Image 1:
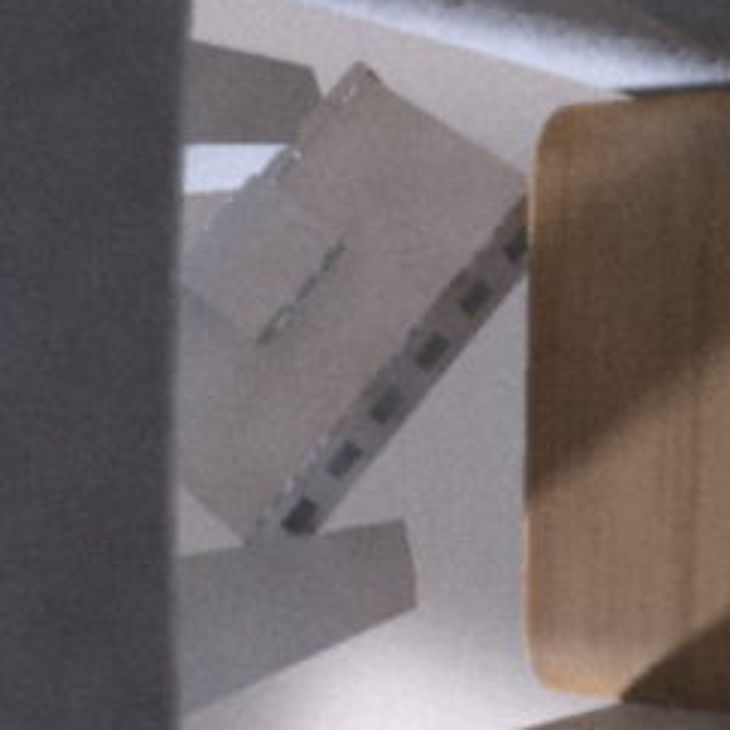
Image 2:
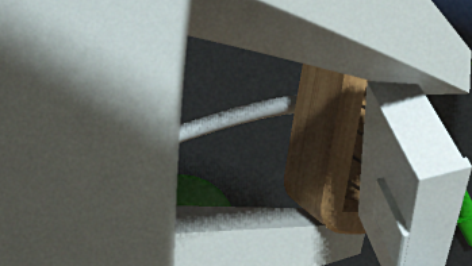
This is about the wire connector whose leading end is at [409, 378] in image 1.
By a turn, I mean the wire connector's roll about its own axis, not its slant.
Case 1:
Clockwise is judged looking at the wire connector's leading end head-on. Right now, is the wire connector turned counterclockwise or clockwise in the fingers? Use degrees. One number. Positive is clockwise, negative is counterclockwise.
24
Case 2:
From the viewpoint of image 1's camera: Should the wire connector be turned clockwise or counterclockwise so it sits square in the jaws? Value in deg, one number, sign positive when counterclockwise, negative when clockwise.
24
